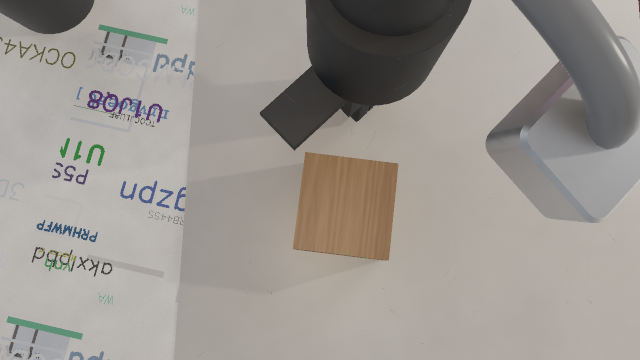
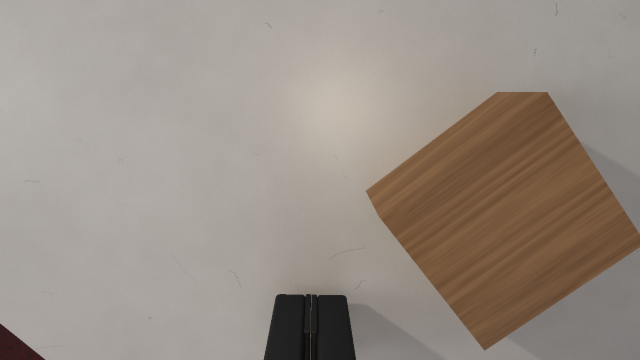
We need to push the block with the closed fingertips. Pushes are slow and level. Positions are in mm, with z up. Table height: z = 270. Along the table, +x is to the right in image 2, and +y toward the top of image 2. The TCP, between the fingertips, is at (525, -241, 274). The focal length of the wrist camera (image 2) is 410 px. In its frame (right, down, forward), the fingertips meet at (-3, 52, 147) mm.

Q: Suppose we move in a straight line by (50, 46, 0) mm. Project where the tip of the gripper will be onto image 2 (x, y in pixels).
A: (459, 199)

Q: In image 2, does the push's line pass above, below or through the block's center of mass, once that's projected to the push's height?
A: Above it

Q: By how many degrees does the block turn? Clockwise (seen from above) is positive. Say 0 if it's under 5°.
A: 20

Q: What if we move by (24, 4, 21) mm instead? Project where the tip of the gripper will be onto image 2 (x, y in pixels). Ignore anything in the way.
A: (387, 349)

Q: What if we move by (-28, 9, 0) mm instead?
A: (232, 301)

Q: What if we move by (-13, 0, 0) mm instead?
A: (274, 323)
